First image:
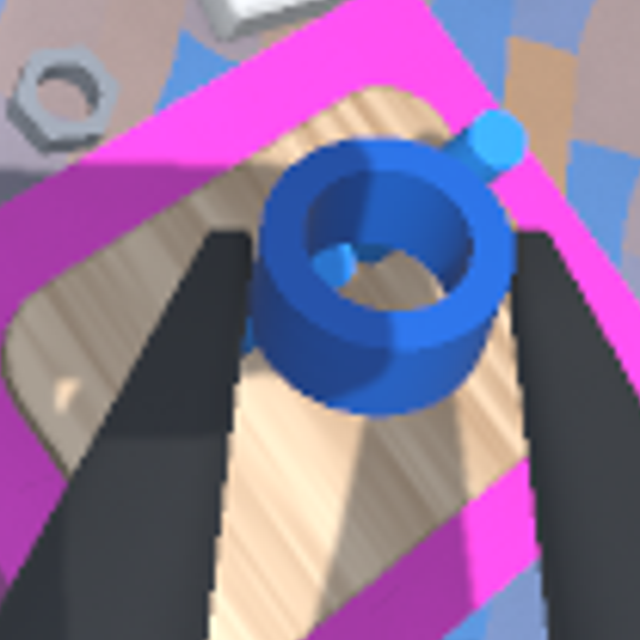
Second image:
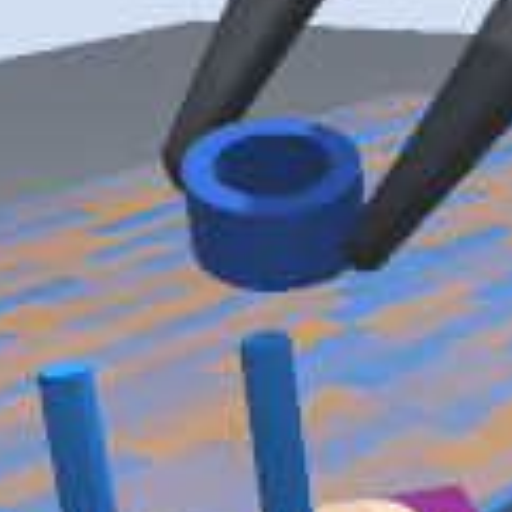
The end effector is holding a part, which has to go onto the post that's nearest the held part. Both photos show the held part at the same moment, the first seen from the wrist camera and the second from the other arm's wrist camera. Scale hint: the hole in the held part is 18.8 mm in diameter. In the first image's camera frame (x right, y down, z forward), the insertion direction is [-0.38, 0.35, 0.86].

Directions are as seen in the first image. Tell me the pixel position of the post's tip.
[322, 259]

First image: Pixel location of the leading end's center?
[368, 309]

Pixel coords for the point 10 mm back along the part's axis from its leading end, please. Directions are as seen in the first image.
[381, 263]

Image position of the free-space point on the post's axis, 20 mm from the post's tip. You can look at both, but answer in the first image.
[381, 213]

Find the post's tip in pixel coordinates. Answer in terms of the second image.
[264, 338]

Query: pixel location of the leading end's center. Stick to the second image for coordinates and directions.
[279, 241]

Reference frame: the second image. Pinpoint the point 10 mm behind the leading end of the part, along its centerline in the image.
[274, 190]

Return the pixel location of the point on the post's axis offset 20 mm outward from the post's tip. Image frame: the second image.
[249, 218]

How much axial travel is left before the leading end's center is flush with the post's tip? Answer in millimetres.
13.6 mm

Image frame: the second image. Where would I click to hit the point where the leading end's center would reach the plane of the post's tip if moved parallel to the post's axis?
[289, 320]

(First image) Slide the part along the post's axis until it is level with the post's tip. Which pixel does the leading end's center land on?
[328, 336]

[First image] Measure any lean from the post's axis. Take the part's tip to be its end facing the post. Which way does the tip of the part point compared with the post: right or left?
Right

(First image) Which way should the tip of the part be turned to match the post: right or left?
Left

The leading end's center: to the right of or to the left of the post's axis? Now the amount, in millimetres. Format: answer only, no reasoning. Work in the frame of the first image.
right, 1.0 mm

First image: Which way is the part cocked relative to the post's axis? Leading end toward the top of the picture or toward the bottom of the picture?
down

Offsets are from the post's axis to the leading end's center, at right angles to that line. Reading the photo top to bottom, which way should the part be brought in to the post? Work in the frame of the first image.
Toward the top

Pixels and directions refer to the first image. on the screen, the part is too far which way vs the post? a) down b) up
a

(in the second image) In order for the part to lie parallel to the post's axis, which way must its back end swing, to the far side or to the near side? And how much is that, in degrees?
far side, 20.7 deg
